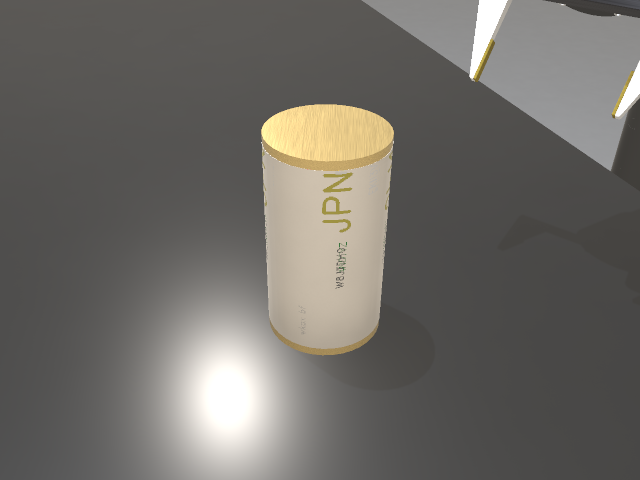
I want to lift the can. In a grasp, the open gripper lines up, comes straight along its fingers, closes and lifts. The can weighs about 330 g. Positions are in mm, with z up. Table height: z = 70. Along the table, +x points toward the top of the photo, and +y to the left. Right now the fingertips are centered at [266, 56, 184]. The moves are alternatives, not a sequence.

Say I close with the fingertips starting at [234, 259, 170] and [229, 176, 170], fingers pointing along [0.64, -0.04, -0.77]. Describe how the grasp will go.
A finger hits the can on the way in.

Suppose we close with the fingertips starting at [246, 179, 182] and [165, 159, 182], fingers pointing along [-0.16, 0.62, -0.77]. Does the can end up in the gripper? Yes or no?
Yes

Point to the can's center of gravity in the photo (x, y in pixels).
[325, 232]

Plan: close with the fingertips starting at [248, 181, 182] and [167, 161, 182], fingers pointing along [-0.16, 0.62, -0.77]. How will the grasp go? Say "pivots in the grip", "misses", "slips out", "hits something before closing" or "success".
success

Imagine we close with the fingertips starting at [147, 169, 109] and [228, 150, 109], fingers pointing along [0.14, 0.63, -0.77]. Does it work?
No

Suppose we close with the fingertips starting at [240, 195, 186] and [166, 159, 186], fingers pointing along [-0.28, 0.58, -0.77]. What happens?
It's held firmly, and lifts cleanly.
